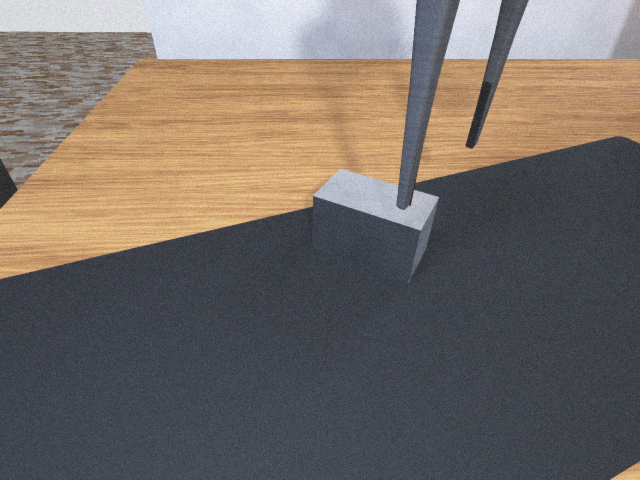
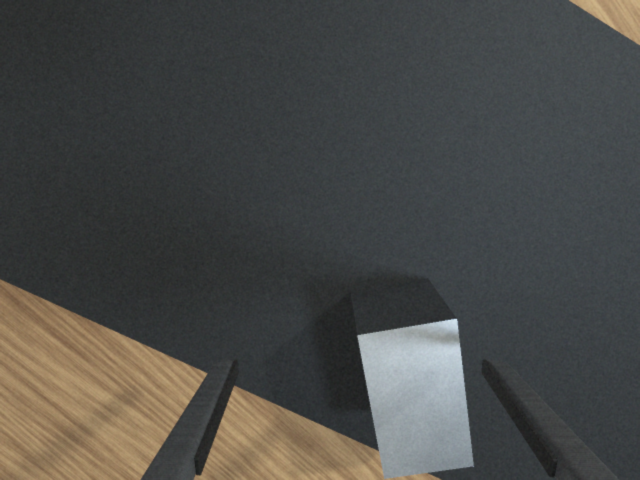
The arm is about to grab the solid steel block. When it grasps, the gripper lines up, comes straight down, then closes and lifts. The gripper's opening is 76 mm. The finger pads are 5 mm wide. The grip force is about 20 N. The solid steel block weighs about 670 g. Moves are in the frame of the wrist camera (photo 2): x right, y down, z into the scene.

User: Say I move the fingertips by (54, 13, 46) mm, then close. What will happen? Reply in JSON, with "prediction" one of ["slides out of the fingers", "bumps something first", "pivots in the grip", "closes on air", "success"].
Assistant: {"prediction": "bumps something first"}

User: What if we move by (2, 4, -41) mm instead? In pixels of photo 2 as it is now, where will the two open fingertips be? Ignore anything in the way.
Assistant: (206, 448) and (574, 449)

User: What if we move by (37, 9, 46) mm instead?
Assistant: (346, 353) and (523, 352)

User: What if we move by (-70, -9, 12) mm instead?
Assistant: (44, 328) and (262, 327)
